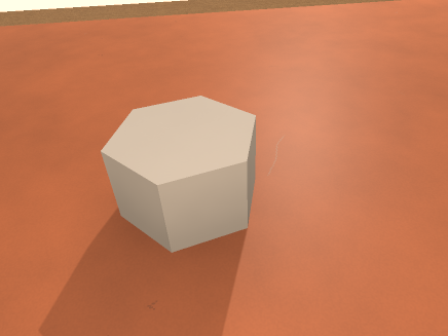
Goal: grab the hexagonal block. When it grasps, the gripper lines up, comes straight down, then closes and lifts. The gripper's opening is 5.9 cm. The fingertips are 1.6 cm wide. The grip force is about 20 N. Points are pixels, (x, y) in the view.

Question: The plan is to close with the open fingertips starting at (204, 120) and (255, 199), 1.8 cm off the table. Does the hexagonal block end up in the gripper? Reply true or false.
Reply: true
